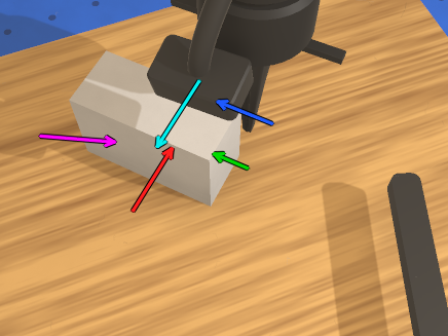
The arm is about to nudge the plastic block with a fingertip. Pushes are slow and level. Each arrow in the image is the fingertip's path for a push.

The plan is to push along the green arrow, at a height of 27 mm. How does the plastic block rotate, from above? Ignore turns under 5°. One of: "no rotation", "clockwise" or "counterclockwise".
no rotation
